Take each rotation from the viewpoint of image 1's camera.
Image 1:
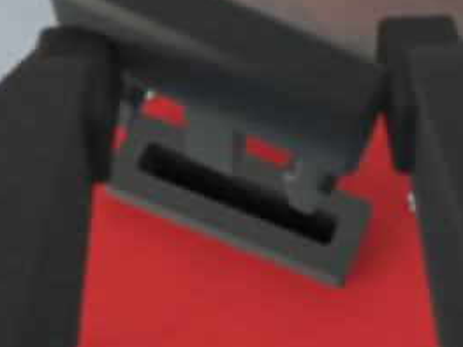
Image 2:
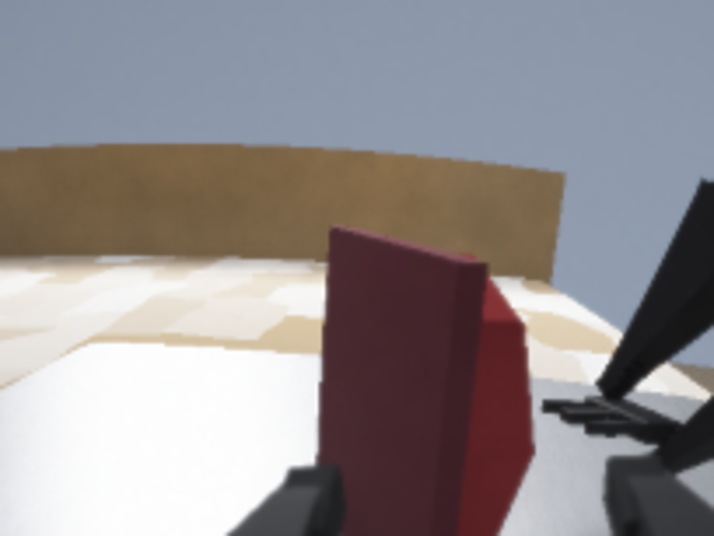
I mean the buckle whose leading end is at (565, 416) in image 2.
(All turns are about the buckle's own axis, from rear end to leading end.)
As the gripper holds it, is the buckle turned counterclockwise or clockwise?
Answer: Clockwise

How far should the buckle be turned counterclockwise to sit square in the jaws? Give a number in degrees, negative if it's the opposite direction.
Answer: 27
